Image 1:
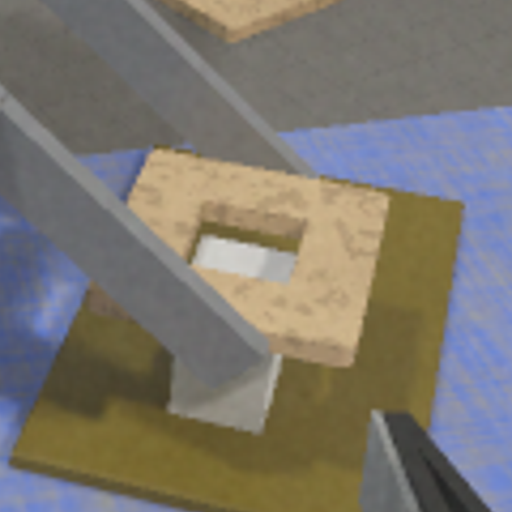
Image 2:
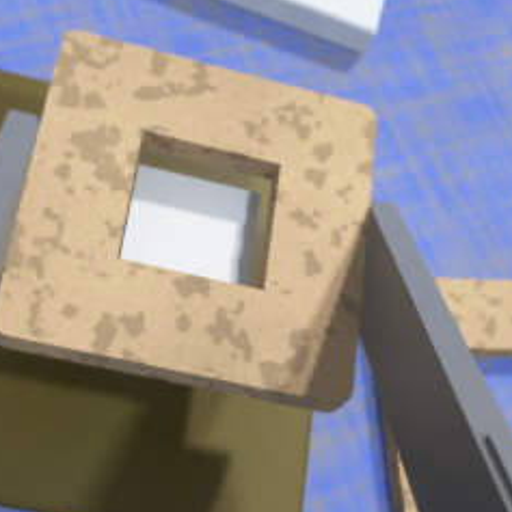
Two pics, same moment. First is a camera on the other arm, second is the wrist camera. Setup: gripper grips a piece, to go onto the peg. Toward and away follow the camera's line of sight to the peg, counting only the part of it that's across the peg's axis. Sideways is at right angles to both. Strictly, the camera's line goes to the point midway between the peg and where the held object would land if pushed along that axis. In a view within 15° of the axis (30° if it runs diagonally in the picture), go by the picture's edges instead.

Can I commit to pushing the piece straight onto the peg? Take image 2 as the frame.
Yes. It's lined up and straight, so push it straight on.
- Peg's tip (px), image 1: (240,273)
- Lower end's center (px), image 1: (242,260)
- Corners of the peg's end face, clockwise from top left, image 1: (202,235), (297,254), (279,314), (180,293)
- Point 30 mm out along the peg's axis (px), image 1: (257,142)
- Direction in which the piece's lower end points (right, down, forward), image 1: [-0.02, 0.78, 0.62]
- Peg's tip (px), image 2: (191,234)
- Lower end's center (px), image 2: (195,224)
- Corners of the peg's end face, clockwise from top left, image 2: (138,164), (260,193), (245,306), (116,277)
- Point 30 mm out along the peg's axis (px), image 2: (240,126)
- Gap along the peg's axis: 3.1 mm
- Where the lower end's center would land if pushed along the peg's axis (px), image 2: (191,233)
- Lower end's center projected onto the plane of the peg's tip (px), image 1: (240,273)
